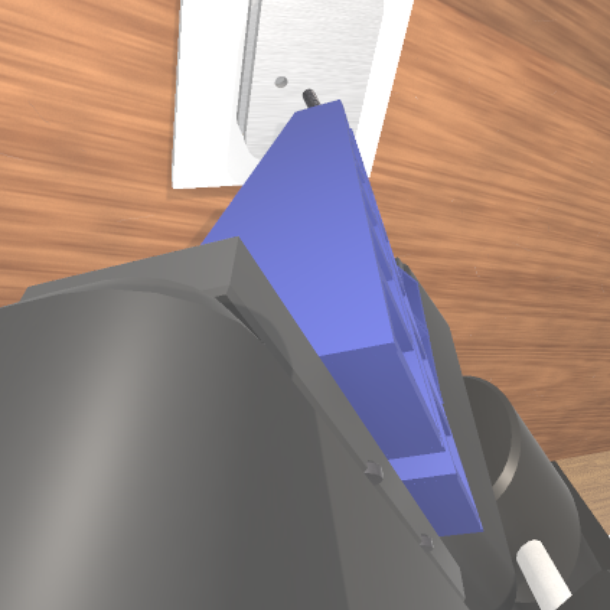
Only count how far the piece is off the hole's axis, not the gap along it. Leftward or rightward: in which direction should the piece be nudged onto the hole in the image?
Leftward
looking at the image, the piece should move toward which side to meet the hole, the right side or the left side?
the left side
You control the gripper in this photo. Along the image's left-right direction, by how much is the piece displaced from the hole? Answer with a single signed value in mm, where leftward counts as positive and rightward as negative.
-5.6 mm
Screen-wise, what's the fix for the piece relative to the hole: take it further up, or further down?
Take it further down on the screen.
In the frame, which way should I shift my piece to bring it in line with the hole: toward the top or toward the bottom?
bottom
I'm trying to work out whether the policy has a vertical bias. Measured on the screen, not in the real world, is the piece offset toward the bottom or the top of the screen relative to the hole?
Top
